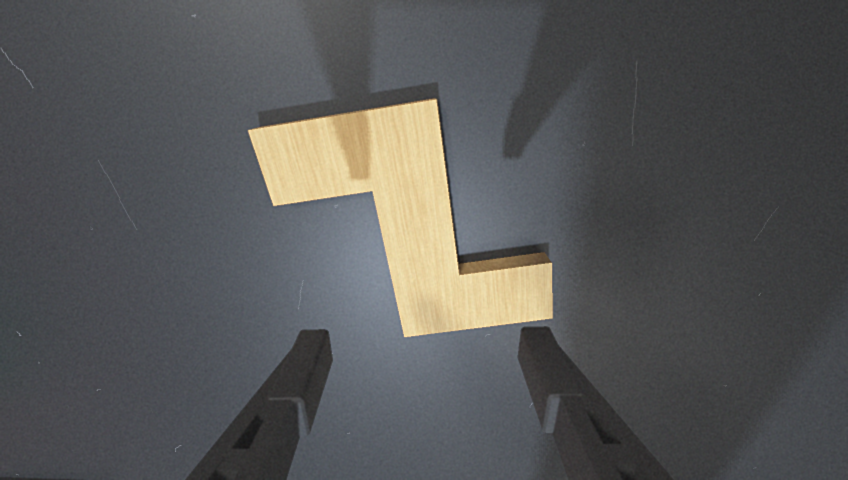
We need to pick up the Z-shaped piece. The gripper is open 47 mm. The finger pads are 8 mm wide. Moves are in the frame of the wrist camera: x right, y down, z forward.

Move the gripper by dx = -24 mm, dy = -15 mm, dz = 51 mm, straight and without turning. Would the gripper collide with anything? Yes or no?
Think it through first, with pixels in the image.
Path of the gripper's tip: (425, 343) to (364, 267)
Height above the table: 71 mm to 18 mm
Nothing is in the way.
Answer: No
